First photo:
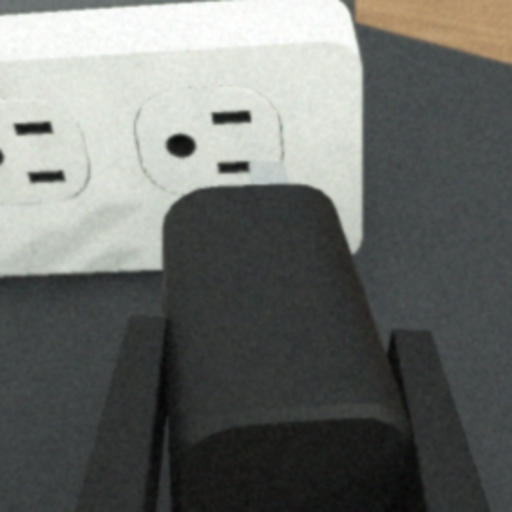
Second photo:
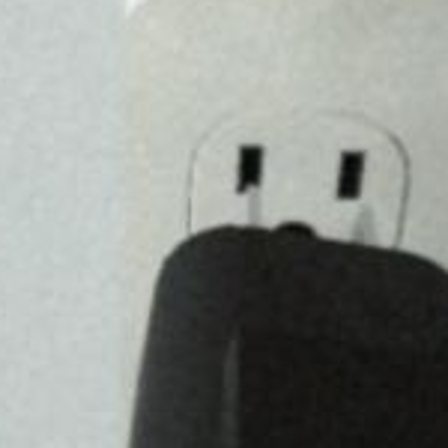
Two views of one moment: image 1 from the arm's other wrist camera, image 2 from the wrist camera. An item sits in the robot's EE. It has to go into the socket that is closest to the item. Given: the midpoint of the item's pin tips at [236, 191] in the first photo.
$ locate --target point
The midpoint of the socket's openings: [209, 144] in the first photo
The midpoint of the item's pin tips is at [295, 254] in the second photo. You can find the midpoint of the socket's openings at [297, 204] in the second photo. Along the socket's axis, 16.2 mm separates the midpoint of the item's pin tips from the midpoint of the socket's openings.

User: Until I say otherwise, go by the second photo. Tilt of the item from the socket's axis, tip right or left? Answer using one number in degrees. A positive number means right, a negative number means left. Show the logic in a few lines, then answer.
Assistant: Tip at [295, 254]
10 mm back along its center line: [298, 307]
If it were straight, that would be at [297, 317]
The difference has a component of 1.1 px right
At about 9.28 px/mm, that's 1.1 / 9.28 = 0.1 mm
Its tail end leans asin(0.1 / 10) = 1° that way, so its tip points left
So: -1
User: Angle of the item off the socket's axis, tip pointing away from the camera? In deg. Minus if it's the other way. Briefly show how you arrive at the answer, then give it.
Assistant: If it were straight, the item would be seen about 42° from end-on
It's seen about 34° from end-on
Its tail end leans 42 - 34 = 8° toward the camera, so its tip points away from the camera
So: 8
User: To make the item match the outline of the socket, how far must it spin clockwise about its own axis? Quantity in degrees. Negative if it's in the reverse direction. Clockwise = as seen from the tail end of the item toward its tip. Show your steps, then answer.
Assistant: Across its tip, its midline runs from [235, 244] to [356, 264]
Matched to the socket, that would run from [234, 251] to [357, 258]
So it's rolled about 7° clockwise
So: -7
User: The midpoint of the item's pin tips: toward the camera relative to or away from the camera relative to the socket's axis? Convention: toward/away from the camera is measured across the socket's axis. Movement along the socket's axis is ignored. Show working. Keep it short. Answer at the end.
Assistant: The second photo: tip at [295, 254], socket at [297, 204]
The first photo: tip at [236, 191], socket at [209, 144]
Let g be the gap along the axis, d the offset away from the second photo's camera, and s the offset to the right in the second photo
s ≈ -0.3 mm
In the second photo it looks 5.7 mm out along the axis: 0.64 g + 0.77 d = 5.7
In the first photo it looks 5.8 mm across the axis (right is positive): -0.97 d + 0.26 s = 5.8
Solving: g = 16.2 mm, d = -6.1 mm
So: Toward
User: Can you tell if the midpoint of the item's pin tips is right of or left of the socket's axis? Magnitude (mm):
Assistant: Left, 0.3 mm
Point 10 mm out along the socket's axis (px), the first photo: [206, 175]
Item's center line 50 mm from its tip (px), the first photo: [279, 437]
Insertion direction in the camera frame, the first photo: [0.03, -0.53, 0.85]
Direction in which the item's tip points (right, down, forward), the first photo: [-0.10, -0.51, 0.85]
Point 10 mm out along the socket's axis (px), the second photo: [298, 257]
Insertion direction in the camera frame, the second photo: [0.03, -0.53, 0.85]
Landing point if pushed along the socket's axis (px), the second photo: [293, 167]
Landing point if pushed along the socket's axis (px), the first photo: [238, 139]
